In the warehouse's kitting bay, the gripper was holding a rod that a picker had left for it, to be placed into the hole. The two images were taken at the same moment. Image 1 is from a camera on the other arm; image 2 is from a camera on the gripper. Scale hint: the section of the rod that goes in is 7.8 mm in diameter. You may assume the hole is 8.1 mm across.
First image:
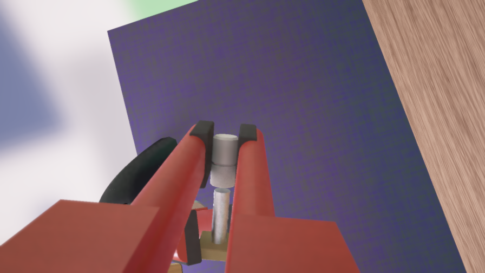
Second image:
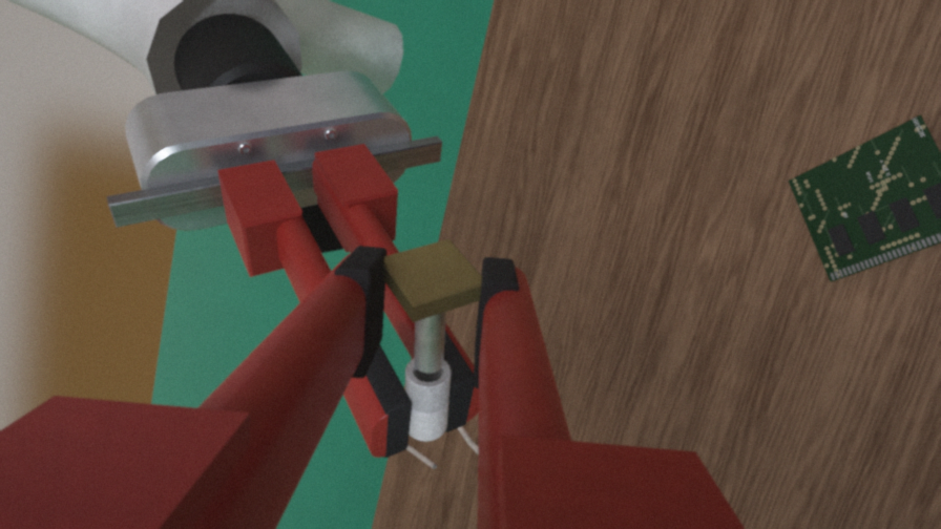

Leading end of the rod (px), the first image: (222, 190)
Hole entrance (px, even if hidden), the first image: (222, 184)
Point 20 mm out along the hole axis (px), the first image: (220, 222)
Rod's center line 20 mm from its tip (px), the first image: (219, 228)
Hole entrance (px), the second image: (428, 370)
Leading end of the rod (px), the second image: (428, 362)
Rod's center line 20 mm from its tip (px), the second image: (431, 306)
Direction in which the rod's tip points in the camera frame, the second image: [-0.07, 0.79, 0.61]
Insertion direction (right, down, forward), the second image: [-0.07, 0.79, 0.61]
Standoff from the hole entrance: 3.2 mm
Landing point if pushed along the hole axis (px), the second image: (428, 370)
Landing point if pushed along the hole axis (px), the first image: (222, 184)
